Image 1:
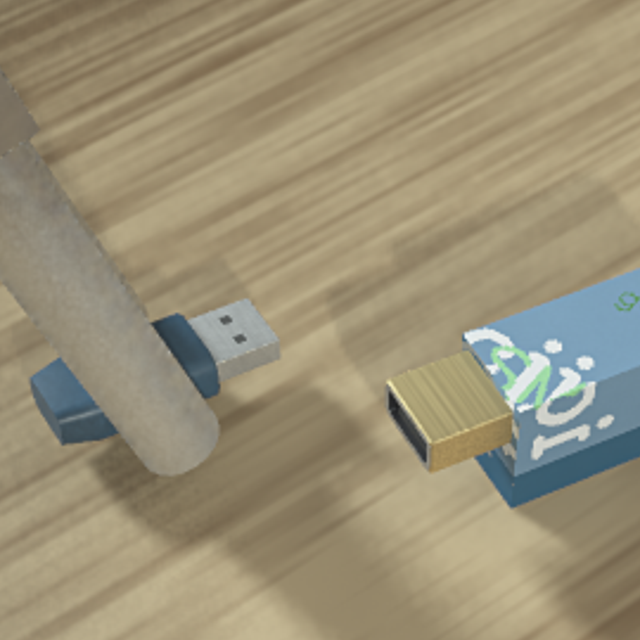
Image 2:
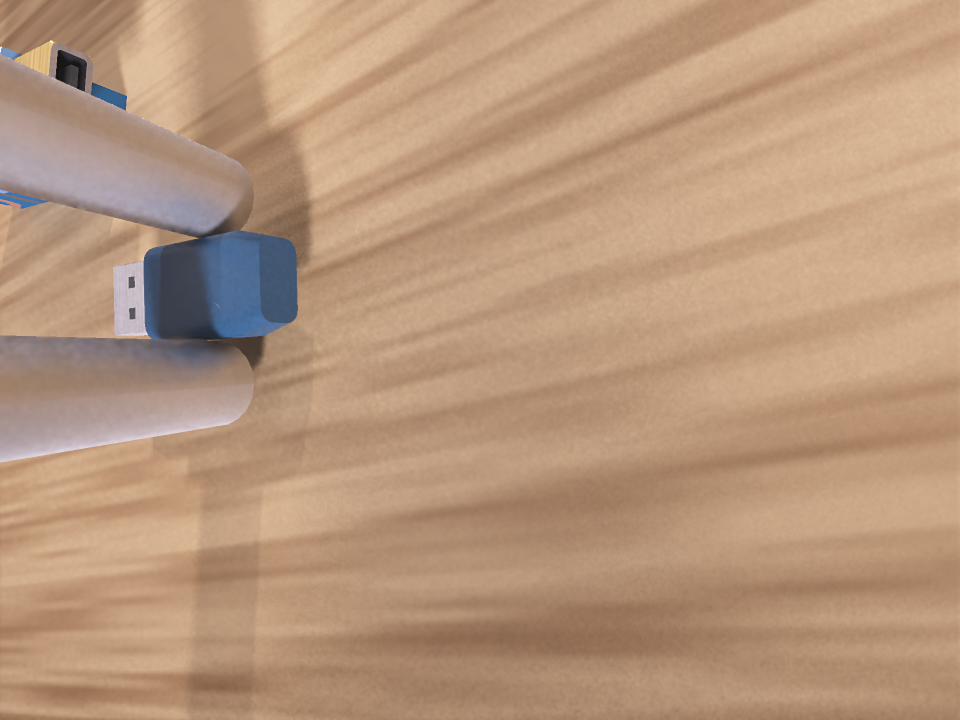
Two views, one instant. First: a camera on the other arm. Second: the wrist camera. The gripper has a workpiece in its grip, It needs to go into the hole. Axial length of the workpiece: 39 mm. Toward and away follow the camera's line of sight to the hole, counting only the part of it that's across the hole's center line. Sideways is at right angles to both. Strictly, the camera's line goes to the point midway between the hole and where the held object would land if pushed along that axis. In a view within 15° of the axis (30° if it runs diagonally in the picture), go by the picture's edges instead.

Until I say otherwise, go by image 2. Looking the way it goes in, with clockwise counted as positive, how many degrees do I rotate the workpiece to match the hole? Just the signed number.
+5
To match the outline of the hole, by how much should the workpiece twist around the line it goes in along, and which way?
Clockwise, 5°.
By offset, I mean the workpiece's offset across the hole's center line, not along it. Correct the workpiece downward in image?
No
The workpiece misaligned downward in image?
Yes
